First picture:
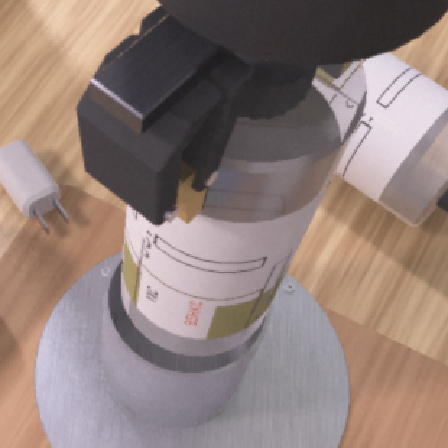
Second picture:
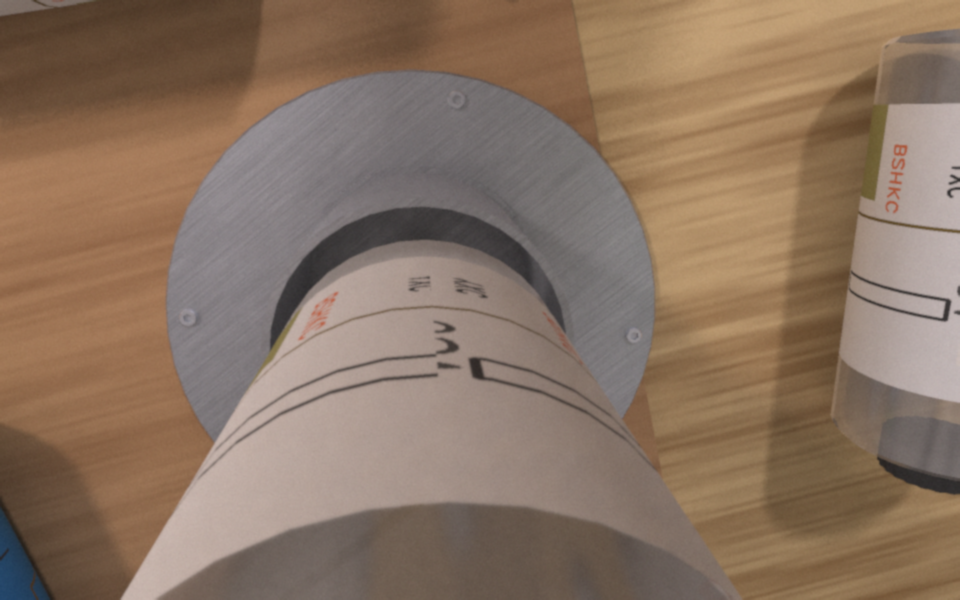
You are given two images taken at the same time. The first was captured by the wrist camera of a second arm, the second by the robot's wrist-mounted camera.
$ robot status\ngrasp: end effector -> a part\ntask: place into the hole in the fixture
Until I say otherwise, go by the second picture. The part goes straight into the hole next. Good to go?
Yes. It's lined up and straight, so guide it straight in.
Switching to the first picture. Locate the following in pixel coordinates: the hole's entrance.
(187, 299)
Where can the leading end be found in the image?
(194, 289)
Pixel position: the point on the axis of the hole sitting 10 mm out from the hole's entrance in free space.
(190, 288)
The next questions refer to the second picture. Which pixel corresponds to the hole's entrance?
(421, 353)
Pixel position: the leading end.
(424, 377)
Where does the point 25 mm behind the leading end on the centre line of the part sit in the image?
(425, 427)
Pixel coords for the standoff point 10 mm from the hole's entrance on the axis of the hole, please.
(421, 369)
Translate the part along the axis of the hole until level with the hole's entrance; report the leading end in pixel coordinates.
(423, 361)
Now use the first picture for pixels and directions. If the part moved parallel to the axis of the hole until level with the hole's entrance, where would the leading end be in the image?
(191, 301)
